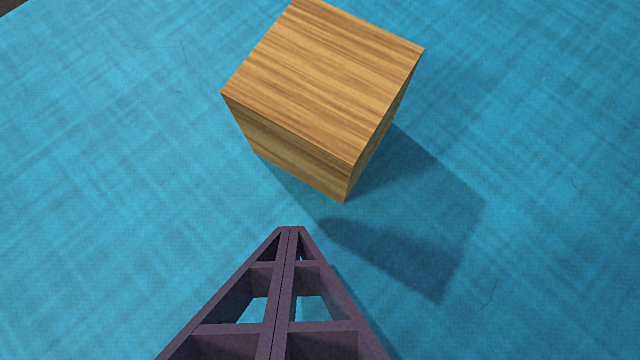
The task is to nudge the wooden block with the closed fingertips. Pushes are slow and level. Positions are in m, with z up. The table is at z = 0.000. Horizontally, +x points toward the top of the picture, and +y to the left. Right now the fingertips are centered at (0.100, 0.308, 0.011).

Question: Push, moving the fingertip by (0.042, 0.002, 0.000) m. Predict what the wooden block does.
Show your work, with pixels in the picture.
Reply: The push goes from (291, 238) to (288, 124).
In the picture, it goes mostly up.
The center of mass is at (324, 110). Projected to the push's height, it's at (324, 124).
The push's line passes left of the center of mass.
Pushing up, left of the center of mass, turns it clockwise.
Answer: It slides, and turns clockwise by about 25° (seen from above).
